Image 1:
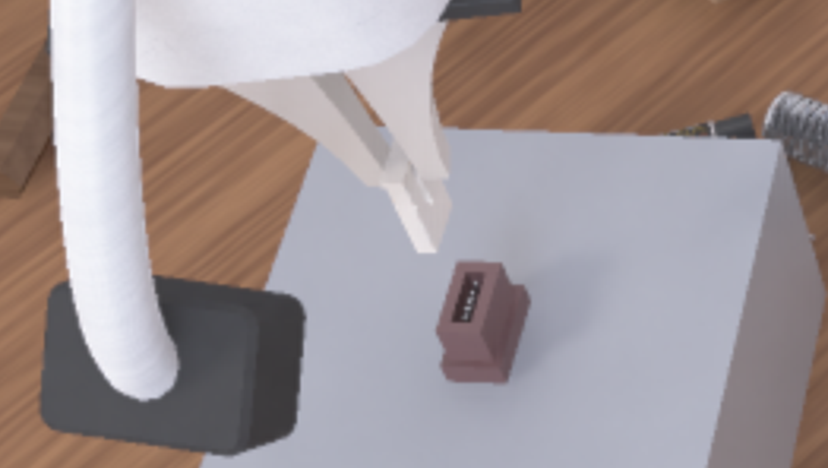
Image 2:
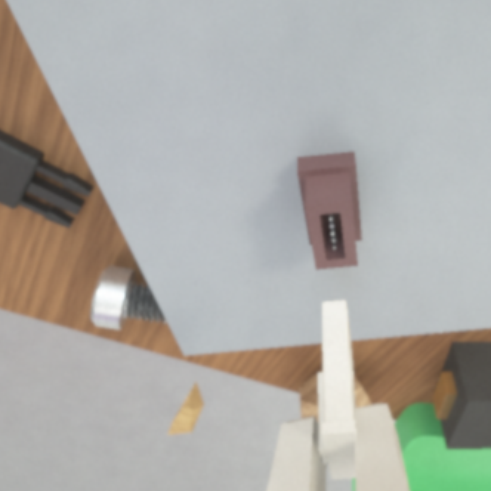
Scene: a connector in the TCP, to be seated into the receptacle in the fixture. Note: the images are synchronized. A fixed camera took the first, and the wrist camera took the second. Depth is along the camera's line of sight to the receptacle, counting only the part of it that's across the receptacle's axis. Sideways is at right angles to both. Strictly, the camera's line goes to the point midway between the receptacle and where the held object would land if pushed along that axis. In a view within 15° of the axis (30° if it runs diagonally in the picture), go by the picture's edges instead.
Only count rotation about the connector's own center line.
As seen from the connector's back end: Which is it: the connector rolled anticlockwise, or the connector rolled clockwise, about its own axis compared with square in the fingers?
Clockwise
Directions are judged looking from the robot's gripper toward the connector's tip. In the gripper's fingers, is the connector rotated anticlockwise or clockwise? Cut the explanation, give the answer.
Clockwise
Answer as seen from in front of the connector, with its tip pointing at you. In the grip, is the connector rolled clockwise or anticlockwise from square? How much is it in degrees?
11° anticlockwise
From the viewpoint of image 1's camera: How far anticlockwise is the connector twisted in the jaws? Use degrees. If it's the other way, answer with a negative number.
-11
